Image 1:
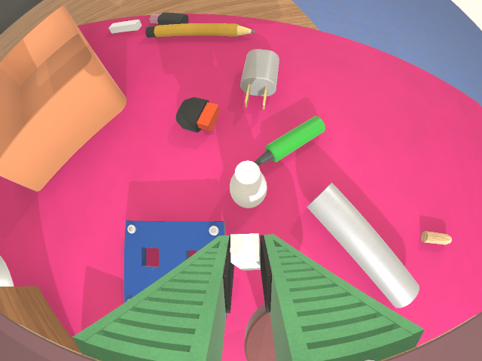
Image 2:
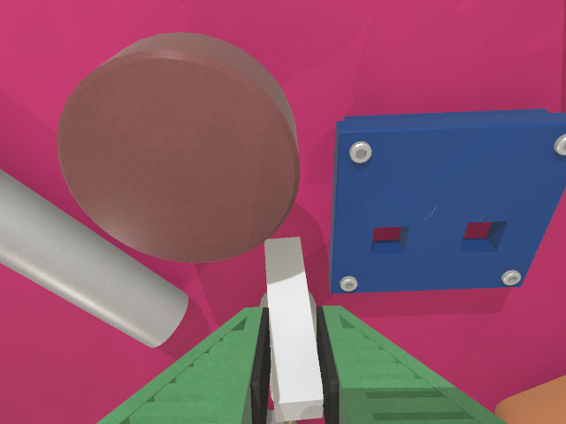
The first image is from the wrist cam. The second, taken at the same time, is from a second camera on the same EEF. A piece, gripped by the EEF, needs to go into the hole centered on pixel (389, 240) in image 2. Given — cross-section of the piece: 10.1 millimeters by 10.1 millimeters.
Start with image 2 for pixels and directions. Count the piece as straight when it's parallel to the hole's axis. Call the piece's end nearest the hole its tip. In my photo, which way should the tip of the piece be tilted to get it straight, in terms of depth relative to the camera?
Away from the camera
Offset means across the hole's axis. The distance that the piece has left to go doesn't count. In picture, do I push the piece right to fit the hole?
Yes
